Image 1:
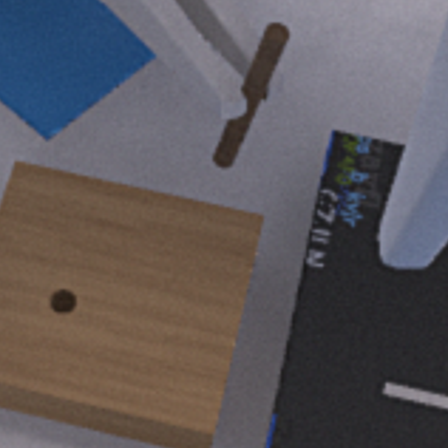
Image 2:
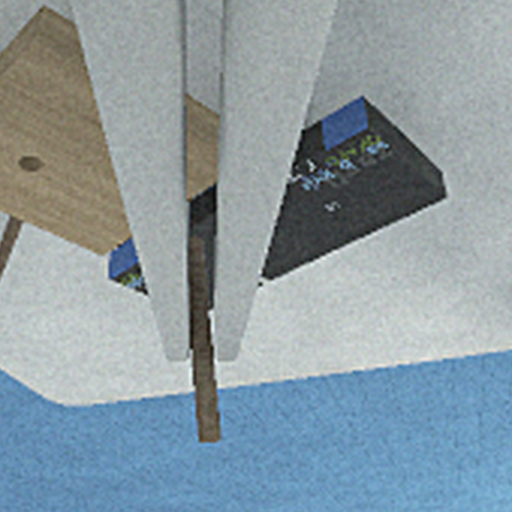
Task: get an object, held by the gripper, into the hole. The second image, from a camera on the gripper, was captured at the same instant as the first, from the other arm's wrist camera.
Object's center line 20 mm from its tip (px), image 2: (199, 320)
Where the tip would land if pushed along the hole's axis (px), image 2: (193, 155)
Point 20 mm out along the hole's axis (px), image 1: (62, 258)
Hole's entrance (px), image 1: (63, 301)

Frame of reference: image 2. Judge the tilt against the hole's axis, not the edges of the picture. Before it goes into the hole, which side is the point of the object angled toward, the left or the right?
It's angled toward the left.

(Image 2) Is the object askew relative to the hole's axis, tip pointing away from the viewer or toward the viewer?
Toward

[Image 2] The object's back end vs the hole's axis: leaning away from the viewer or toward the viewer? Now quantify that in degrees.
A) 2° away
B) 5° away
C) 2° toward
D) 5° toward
B
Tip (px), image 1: (223, 159)
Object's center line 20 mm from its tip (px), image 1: (244, 110)
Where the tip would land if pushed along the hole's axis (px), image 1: (212, 222)

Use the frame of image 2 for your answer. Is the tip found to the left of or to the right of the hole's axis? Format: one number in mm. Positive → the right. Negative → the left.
+42.3

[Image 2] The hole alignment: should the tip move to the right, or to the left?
Left

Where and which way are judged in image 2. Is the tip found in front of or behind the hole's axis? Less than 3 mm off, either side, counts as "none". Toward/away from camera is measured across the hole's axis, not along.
In front

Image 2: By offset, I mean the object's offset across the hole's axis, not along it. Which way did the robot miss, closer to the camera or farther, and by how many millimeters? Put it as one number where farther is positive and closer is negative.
-9.6 mm
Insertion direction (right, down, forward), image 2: [0.00, -0.92, 0.40]
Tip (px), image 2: (192, 241)
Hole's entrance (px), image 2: (30, 164)

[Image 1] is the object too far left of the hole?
no
